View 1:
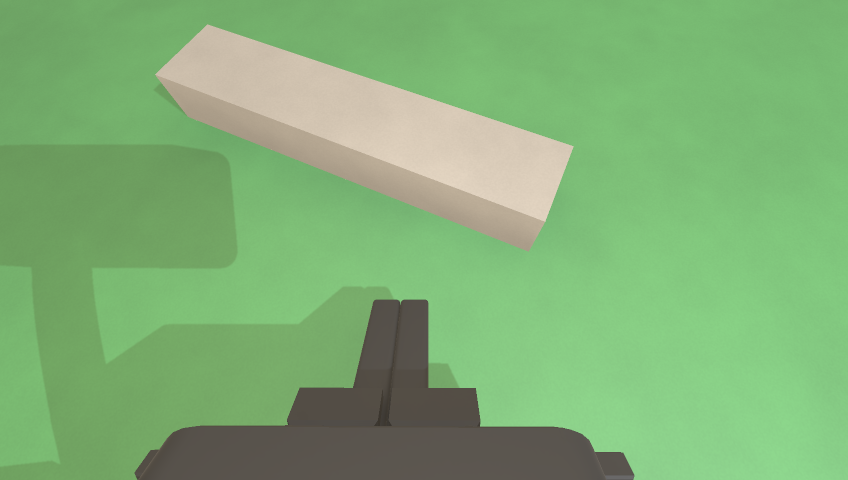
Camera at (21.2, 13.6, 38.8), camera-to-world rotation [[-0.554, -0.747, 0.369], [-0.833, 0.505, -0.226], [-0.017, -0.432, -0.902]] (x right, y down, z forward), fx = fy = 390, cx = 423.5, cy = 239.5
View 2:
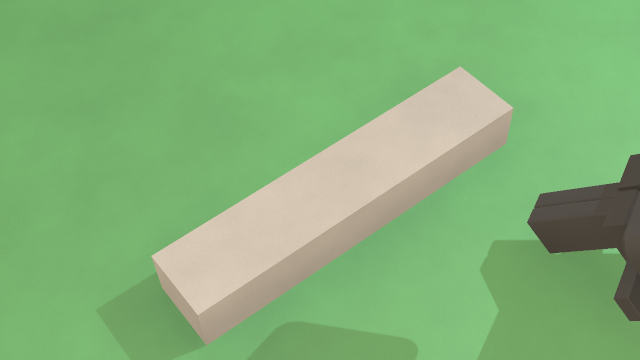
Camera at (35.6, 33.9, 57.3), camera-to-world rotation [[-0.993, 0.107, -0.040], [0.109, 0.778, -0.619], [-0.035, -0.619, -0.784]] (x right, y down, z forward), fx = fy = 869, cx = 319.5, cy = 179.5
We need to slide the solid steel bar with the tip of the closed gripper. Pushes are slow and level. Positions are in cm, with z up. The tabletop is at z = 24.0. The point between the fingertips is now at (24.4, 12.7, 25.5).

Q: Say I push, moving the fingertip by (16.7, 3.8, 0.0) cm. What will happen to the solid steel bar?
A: It slides along with almost no turn.

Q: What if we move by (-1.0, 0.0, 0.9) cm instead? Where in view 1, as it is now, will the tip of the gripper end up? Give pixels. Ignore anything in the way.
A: (417, 342)
